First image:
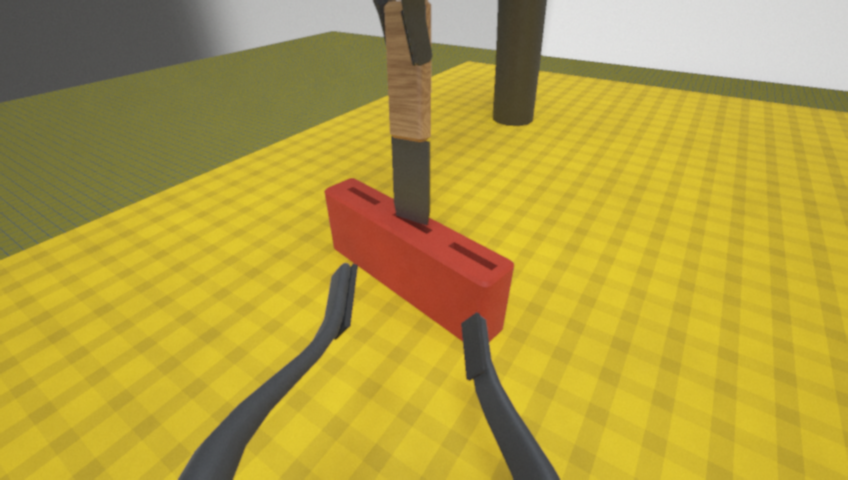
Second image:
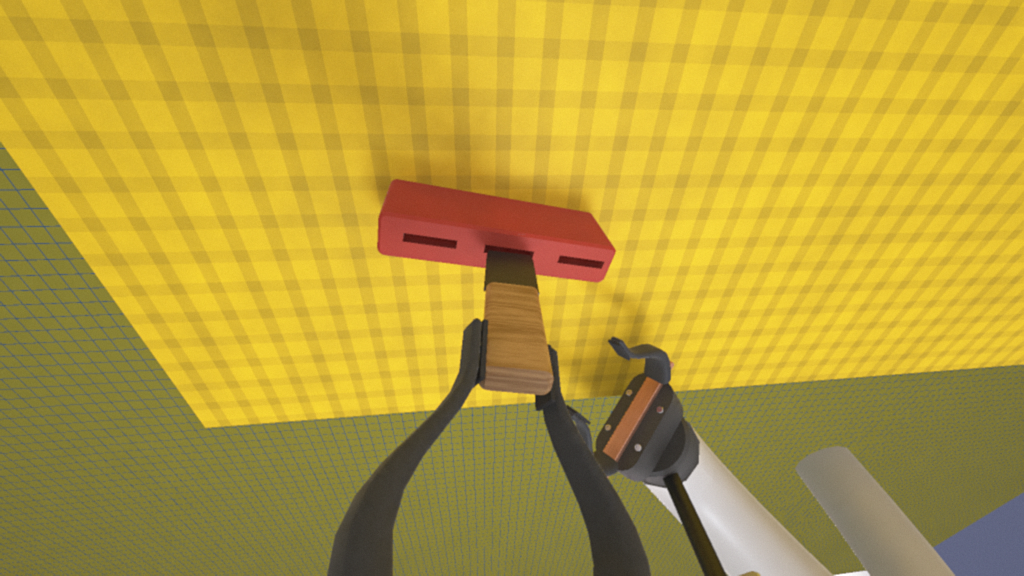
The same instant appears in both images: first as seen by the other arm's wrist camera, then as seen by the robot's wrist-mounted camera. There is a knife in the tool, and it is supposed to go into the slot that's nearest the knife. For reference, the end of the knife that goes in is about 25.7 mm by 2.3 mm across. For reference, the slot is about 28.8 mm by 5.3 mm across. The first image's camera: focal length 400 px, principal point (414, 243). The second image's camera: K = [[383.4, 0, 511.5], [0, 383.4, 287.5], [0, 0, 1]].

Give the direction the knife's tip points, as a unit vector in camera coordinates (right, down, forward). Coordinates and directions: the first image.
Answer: [0.02, 0.89, 0.45]
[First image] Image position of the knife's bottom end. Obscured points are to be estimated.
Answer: (411, 219)
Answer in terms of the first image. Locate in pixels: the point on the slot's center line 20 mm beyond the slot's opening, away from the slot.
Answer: (411, 191)
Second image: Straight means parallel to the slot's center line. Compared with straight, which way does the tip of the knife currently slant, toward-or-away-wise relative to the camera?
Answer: Away from the camera
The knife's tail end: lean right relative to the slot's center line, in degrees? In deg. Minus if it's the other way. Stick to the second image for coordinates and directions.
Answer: -4
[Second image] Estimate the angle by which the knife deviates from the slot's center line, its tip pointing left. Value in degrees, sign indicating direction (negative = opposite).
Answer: -4
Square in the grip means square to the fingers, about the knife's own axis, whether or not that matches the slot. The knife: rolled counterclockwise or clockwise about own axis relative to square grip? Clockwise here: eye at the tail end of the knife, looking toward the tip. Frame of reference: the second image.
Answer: Counterclockwise
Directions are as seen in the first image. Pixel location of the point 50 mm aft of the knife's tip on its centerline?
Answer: (409, 131)
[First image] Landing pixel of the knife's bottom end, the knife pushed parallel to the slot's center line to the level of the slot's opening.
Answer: (411, 222)
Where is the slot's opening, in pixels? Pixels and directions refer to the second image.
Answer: (509, 252)
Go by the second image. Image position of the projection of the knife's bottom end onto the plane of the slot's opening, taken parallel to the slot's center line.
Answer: (509, 252)
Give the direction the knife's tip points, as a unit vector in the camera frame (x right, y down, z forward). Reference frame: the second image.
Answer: [-0.03, -0.46, 0.89]
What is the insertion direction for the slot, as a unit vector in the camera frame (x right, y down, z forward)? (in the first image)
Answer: [0.01, 0.80, 0.60]
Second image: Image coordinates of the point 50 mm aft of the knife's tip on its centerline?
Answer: (511, 296)
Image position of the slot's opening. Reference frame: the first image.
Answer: (411, 222)
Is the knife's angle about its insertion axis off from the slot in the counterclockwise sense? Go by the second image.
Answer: Yes.
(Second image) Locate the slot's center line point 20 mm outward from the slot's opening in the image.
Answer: (513, 271)
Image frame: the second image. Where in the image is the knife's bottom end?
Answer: (509, 253)
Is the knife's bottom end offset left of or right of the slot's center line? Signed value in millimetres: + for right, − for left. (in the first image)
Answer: 0.0
